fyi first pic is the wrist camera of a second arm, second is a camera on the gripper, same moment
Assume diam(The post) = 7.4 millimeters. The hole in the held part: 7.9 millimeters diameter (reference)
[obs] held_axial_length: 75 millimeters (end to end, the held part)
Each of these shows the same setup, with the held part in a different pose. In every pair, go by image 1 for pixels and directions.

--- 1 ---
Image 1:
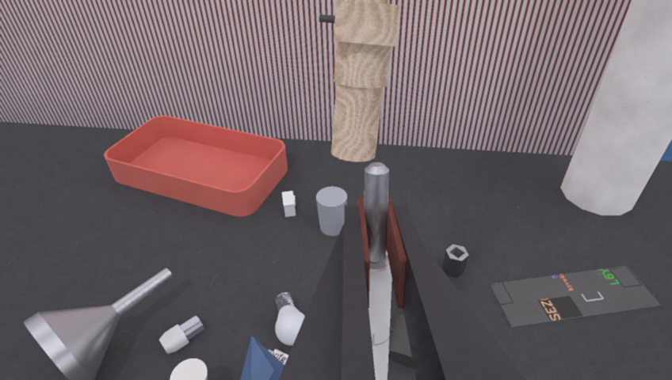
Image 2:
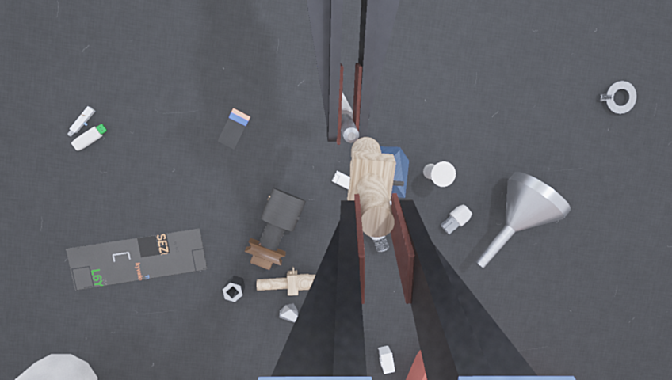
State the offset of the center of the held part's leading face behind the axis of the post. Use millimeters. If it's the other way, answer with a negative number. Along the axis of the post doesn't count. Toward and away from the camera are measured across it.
7
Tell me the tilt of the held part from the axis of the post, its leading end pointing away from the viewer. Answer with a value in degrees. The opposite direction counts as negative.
-1
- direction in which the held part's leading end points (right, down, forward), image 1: [-0.08, 0.91, 0.40]

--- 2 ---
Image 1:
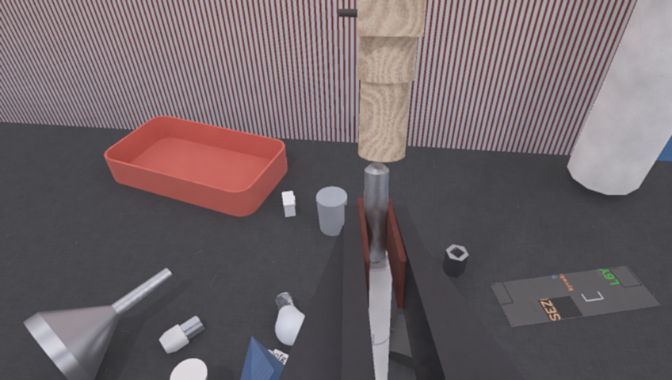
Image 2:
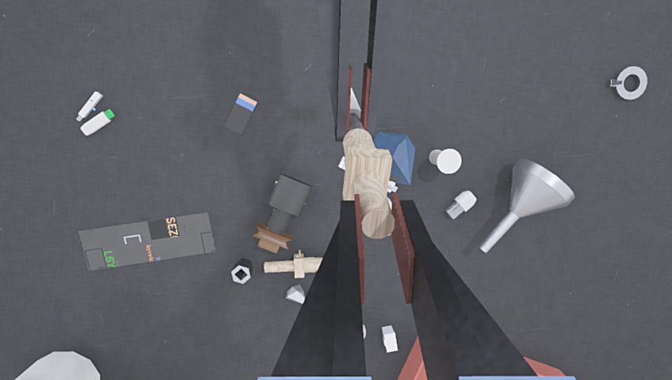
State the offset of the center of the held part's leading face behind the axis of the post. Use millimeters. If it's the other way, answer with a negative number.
1
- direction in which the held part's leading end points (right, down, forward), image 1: [-0.01, 0.91, 0.40]
